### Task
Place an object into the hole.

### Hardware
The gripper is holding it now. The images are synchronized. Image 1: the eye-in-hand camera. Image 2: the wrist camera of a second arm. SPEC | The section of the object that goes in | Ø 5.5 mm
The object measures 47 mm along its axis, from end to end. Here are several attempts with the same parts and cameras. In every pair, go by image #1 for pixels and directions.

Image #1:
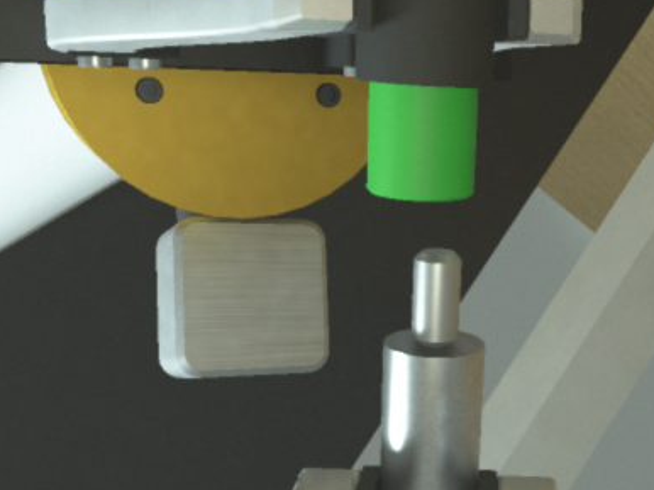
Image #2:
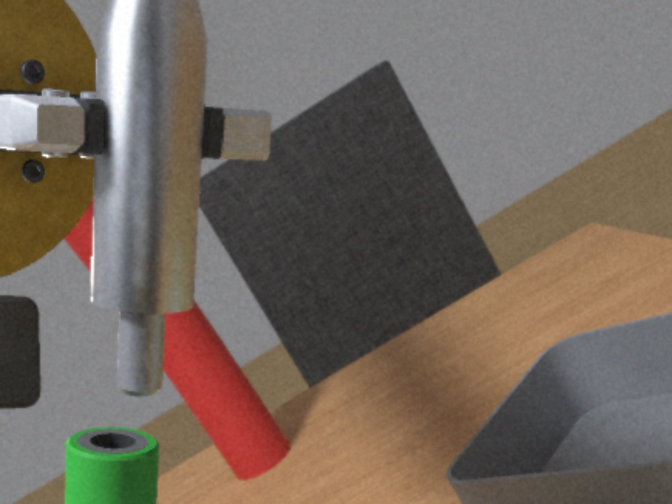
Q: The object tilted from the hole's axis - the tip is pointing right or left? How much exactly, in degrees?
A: 0 degrees
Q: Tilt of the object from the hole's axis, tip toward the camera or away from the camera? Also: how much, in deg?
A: 0 degrees
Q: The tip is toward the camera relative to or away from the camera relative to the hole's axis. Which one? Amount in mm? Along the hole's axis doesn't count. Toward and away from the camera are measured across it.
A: 2.9 mm away
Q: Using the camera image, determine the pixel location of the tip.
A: (438, 251)

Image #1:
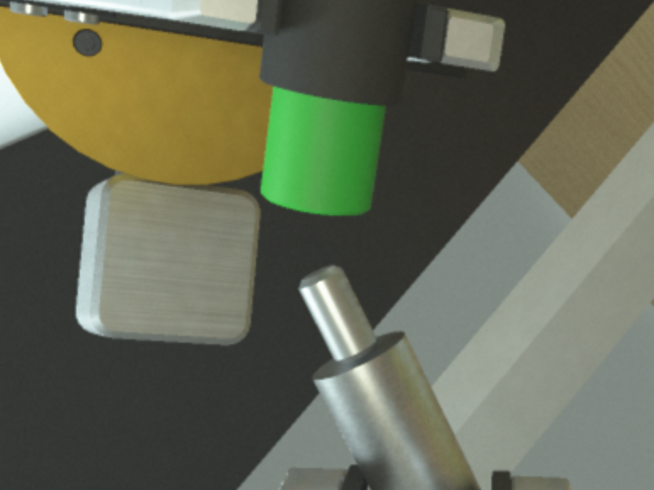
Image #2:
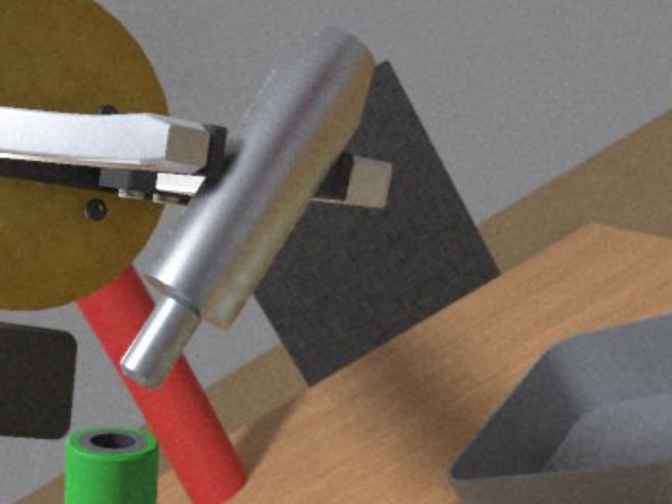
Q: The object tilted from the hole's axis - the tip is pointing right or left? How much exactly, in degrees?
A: 34 degrees left
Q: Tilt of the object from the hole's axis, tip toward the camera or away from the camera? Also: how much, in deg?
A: 8 degrees away
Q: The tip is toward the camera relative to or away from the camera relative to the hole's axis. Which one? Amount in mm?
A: 5.7 mm away
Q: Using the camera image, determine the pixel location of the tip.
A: (317, 272)
